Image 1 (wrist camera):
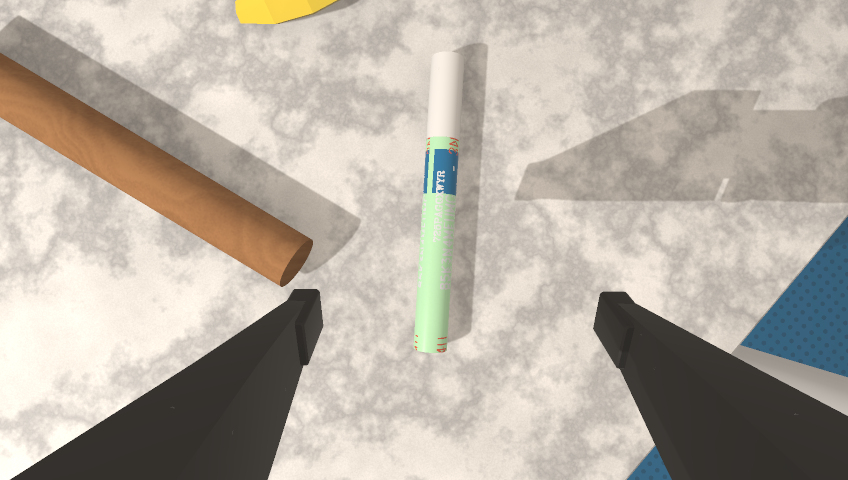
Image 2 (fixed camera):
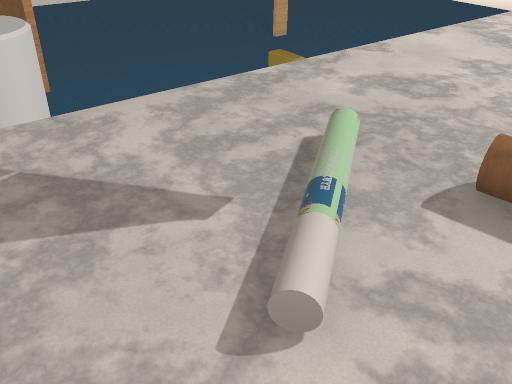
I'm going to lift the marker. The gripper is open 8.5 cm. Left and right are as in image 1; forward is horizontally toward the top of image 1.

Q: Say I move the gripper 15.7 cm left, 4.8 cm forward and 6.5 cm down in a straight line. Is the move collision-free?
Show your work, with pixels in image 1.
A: Path of the gripper's tip: (458, 309) to (115, 186)
Height above the table: 7.9 cm to 1.4 cm
After 14.8 cm, a finger hits the wooden rod at (253, 216).
Answer: No
